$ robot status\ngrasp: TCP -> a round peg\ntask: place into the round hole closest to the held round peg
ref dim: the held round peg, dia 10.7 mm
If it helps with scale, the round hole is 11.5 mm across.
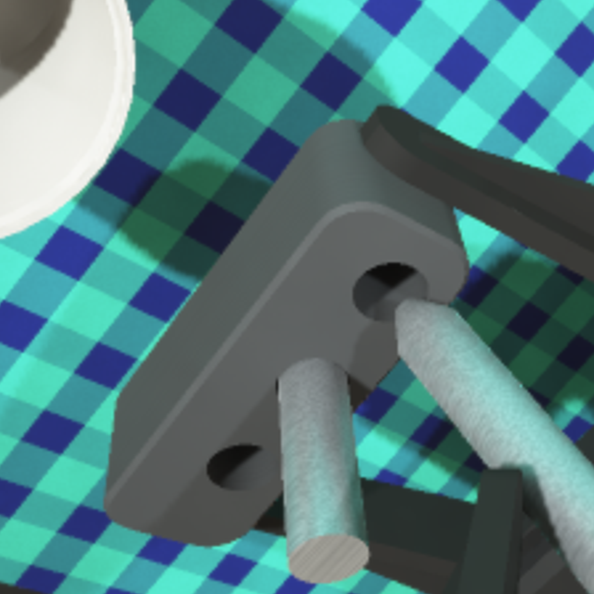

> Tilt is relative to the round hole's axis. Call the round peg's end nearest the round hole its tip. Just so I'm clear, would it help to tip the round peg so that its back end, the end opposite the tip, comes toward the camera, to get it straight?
Yes
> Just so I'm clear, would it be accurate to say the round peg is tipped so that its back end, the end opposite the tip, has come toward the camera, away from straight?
No
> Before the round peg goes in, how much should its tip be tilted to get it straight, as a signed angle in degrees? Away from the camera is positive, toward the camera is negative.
+5°
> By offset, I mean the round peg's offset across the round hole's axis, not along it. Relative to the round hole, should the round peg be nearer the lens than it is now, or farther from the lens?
Nearer
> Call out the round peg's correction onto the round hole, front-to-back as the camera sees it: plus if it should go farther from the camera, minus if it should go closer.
-2.9 mm
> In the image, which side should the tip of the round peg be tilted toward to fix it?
Right
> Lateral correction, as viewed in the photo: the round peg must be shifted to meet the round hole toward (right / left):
Left
